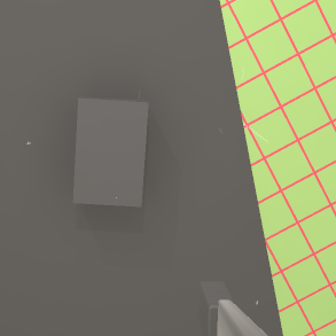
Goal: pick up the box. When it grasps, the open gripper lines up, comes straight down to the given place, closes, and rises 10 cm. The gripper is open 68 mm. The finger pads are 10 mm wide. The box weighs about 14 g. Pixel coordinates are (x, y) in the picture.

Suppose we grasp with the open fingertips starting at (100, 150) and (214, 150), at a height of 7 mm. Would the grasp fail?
Yes
